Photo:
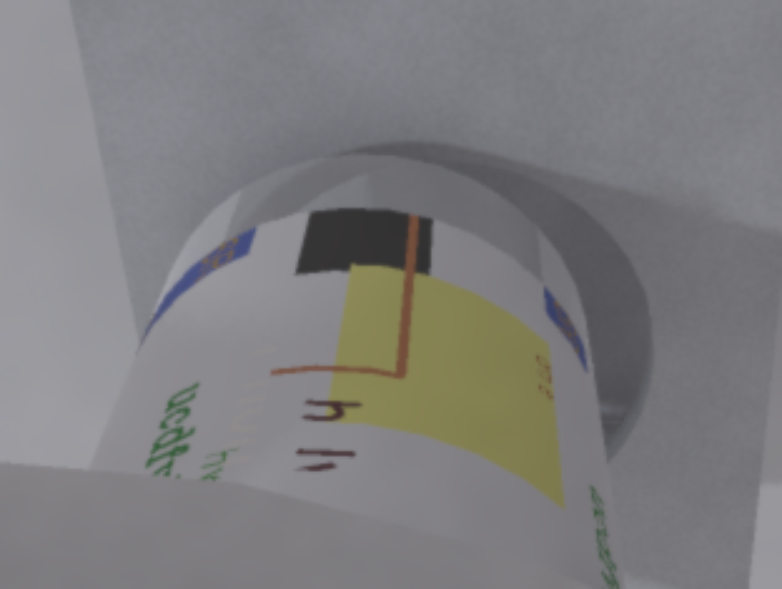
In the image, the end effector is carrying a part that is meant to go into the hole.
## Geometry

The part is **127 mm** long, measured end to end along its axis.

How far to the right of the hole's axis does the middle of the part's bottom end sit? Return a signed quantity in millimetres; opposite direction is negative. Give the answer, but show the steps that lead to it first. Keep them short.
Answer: Leading end at (375, 350), hole at (444, 362)
Gap along the axis ≈ 5.5 mm
Pushed straight in, it lands at (378, 330)
Its miss has a component of 69.2 px to the left
Scale that way ≈ 7.36 px/mm
Offset = 69.2 / 7.36 = 9.4 mm
Answer: -9.4

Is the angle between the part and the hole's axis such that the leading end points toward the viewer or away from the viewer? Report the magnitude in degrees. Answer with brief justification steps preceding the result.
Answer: If it were straight, the part would be seen about 29° from end-on
It's seen about 30° from end-on
Its rear end leans 30 - 29 = 1° away from the viewer, so its leading end points toward the viewer
Answer: Toward, 1°

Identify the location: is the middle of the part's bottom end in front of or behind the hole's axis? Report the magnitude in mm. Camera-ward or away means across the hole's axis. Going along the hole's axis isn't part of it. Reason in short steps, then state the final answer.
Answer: Leading end at (375, 350), hole at (444, 362)
Gap along the axis ≈ 5.5 mm
Pushed straight in, it lands at (378, 330)
Its miss has a component of 25.3 px toward the viewer
Scale that way ≈ 6.47 px/mm
Offset = 25.3 / 6.47 = 3.9 mm
Answer: In front, 3.9 mm

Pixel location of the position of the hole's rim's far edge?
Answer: (426, 529)

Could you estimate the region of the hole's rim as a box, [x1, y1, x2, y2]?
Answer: [234, 162, 653, 529]

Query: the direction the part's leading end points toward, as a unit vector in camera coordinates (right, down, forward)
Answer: [-0.01, -0.58, 0.81]

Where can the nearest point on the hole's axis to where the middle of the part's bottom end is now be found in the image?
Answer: (444, 382)

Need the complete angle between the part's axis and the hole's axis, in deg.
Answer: 1°
